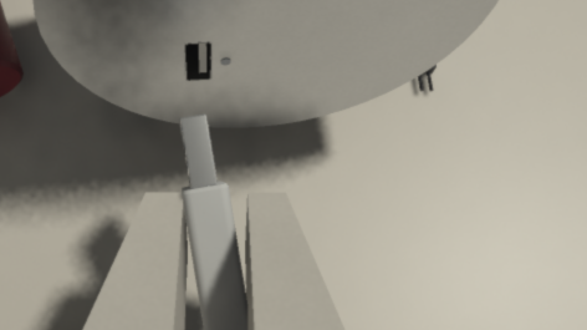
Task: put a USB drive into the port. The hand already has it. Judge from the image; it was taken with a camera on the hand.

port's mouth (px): (198, 62)
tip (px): (192, 118)
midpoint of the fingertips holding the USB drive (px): (216, 221)
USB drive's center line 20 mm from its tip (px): (210, 230)
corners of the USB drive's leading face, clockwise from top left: (179, 117), (206, 113), (203, 119), (179, 122)
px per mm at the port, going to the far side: 3.0
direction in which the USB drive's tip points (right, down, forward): [-0.16, -0.99, -0.01]
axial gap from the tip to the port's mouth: 13.9 mm
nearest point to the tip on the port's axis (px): (204, 126)
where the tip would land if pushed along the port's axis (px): (186, 53)
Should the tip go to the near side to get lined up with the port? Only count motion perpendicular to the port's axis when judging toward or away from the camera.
no
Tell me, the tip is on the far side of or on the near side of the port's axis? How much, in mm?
3.3 mm to the near side
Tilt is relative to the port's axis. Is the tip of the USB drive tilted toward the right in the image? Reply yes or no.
no
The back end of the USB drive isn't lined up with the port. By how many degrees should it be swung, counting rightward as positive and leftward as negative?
-4.5°
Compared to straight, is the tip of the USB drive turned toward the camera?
Yes
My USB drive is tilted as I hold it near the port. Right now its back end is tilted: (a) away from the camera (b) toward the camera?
a
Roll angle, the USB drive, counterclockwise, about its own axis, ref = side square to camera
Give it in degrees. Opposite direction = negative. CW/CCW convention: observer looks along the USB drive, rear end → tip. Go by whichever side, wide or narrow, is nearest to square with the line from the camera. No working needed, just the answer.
-2.0
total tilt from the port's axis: 24.9°
